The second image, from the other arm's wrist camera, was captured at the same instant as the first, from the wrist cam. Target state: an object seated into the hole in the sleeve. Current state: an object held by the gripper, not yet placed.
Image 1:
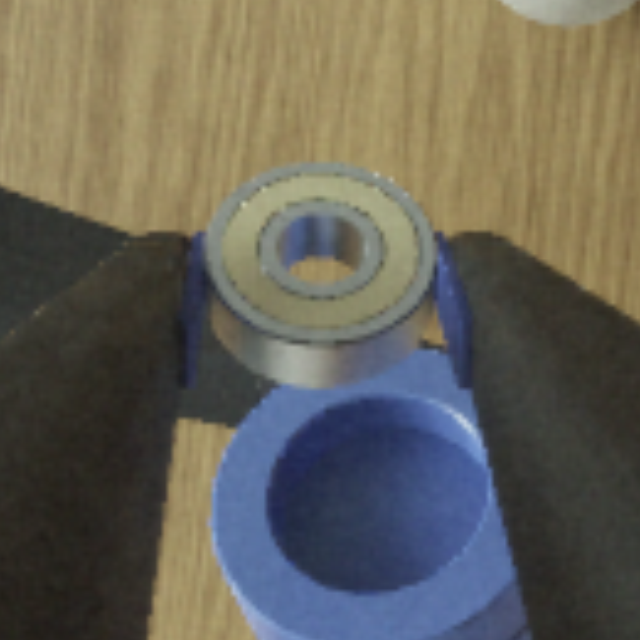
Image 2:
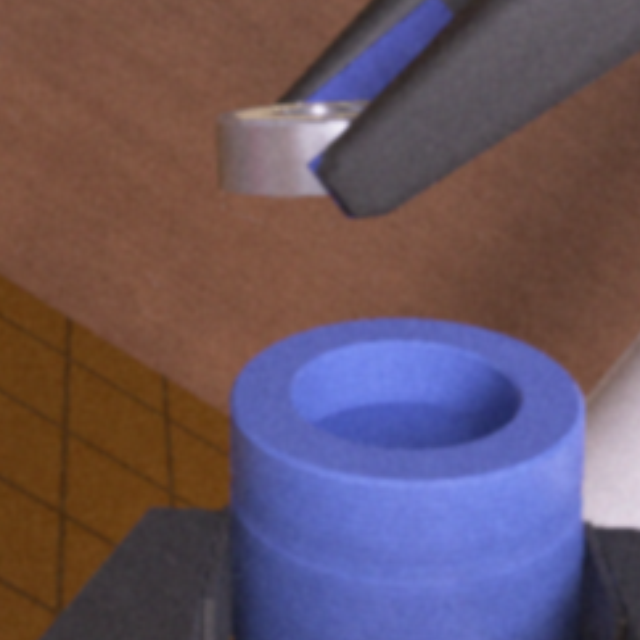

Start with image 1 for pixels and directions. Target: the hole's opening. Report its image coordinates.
(377, 488)

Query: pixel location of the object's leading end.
(319, 291)

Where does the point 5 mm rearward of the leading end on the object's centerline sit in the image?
(320, 251)

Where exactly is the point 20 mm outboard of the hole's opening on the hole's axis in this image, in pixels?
(326, 350)

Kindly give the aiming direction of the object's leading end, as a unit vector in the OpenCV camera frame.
[0.00, 0.67, 0.74]

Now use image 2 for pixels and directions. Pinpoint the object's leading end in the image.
(329, 180)

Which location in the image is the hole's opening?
(405, 391)

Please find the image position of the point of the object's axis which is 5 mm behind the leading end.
(326, 116)

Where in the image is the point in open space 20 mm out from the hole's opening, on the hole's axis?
(406, 153)

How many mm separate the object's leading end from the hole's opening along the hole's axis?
18.6 mm

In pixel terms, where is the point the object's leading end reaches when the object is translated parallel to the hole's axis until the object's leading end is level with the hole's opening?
(330, 404)

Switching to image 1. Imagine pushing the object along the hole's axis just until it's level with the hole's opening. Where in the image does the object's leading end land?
(366, 421)

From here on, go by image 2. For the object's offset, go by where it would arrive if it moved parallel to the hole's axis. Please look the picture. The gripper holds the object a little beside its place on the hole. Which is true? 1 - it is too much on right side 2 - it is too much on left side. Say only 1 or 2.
2

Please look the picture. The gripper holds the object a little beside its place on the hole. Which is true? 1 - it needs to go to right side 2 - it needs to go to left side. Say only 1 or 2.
1

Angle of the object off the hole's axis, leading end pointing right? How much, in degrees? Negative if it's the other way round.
3.4

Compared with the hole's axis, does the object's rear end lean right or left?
left

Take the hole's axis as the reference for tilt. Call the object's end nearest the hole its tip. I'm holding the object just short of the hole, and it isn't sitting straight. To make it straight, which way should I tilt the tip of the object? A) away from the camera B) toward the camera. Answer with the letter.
A

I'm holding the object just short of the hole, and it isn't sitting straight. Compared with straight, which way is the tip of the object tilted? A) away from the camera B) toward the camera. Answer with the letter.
B

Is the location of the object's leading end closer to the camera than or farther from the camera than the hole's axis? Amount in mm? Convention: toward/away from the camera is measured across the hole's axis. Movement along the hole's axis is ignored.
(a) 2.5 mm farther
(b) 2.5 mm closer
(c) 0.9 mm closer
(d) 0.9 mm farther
b

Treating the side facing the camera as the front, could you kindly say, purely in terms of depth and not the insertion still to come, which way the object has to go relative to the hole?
Toward the back
